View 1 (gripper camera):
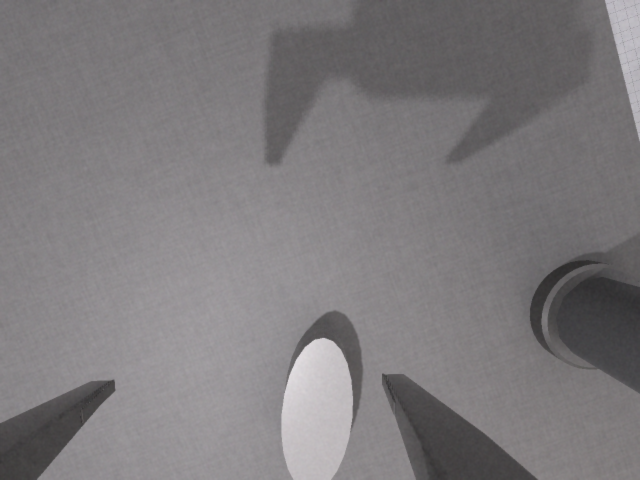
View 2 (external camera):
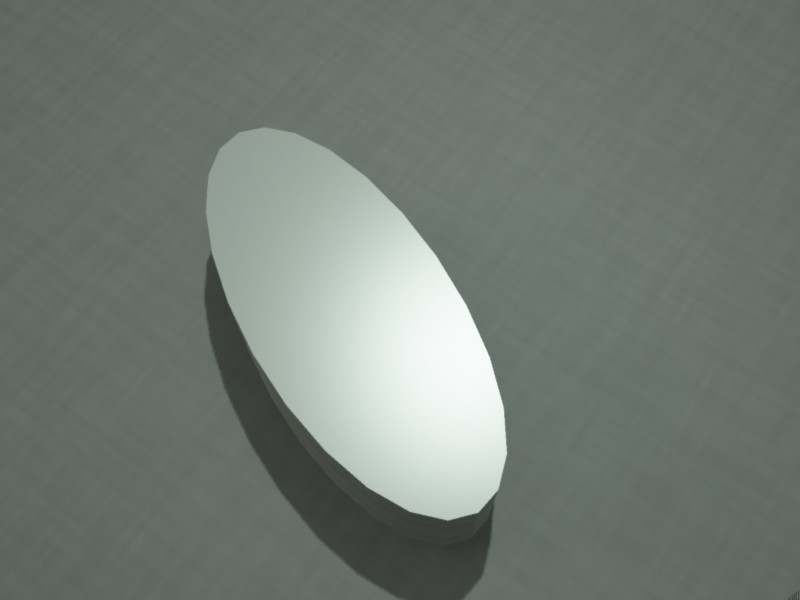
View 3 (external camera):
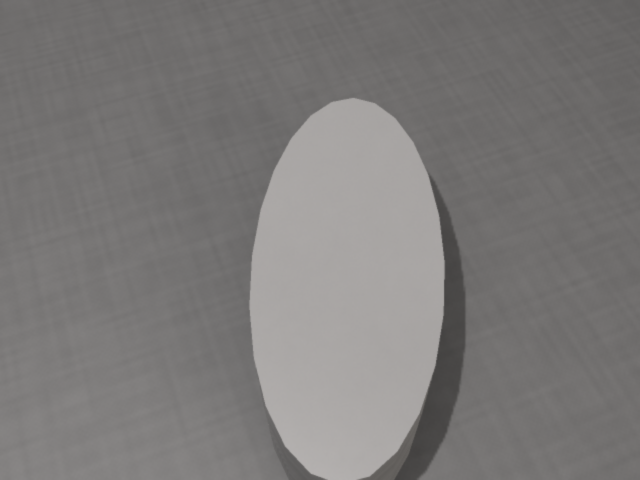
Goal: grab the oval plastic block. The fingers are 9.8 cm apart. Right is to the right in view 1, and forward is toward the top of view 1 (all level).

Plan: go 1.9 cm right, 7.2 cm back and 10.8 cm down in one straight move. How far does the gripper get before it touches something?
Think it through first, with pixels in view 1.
Path of the gripper's tip: [249, 381] to [306, 406]
Height above the table: 18.2 cm to 7.5 cm
Nothing is in the way.
Answer: All the way
